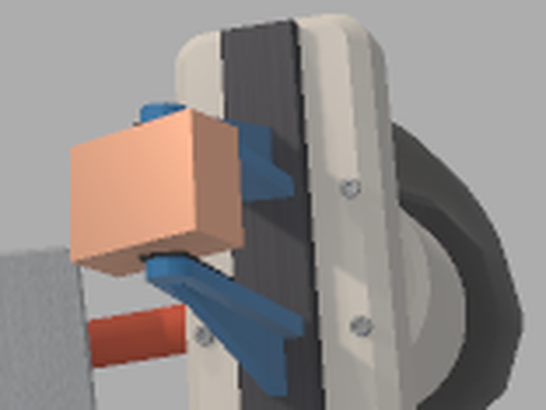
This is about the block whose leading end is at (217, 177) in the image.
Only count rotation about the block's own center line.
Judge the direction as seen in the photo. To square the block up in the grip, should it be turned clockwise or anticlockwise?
anticlockwise

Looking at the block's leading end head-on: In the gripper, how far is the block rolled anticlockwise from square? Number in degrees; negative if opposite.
-4.1
